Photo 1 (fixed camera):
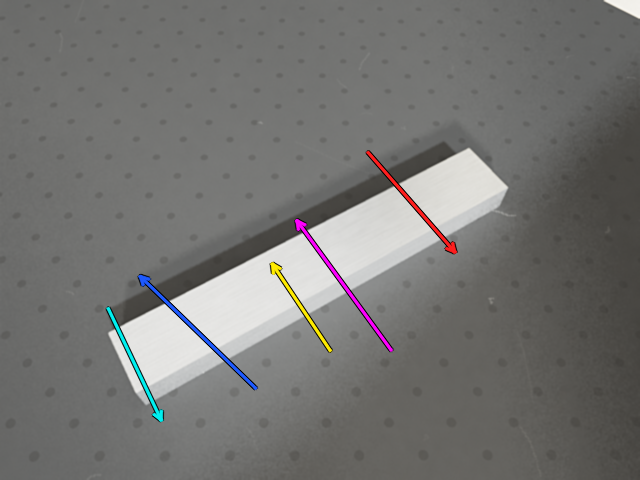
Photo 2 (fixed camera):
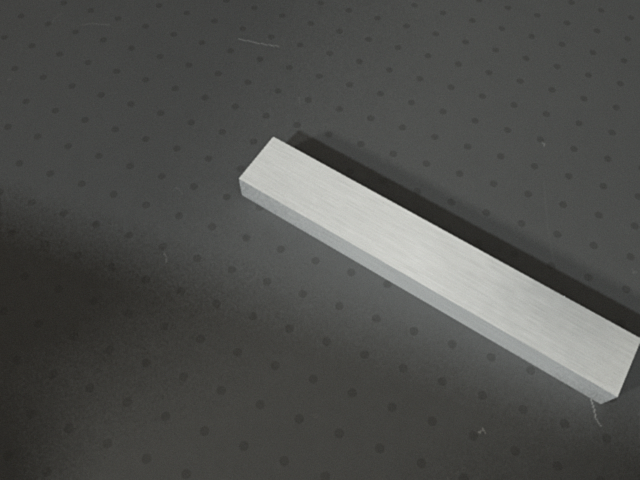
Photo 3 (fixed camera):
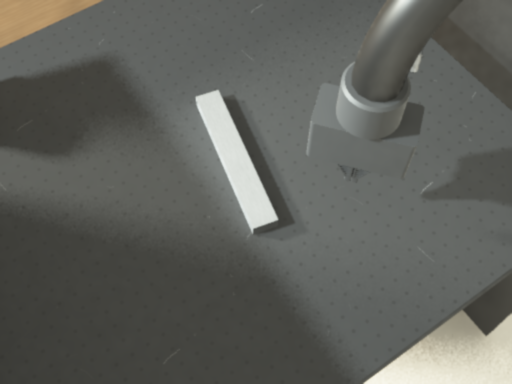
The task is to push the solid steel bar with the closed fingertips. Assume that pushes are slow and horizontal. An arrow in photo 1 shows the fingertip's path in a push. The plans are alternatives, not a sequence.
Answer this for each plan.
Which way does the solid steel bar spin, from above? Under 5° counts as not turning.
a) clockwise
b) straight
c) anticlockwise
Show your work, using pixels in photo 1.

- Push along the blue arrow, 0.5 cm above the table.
Center of mass: [324, 263]
Path: [255, 388] to [140, 276]
Looking along the push, its line passes 7.1 cm left of the center of mass.
Pushing on the left turns it clockwise.
Answer: a

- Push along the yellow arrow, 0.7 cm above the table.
Center of mass: [324, 263]
Path: [330, 350] to [272, 264]
Looking along the push, its line passes 2.3 cm left of the center of mass.
Pushing on the left turns it clockwise.
Answer: a

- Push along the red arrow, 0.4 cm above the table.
Center of mass: [324, 263]
Path: [368, 152] to [454, 251]
Looking along the push, its line passes 6.6 cm left of the center of mass.
Pushing on the left turns it clockwise.
Answer: a
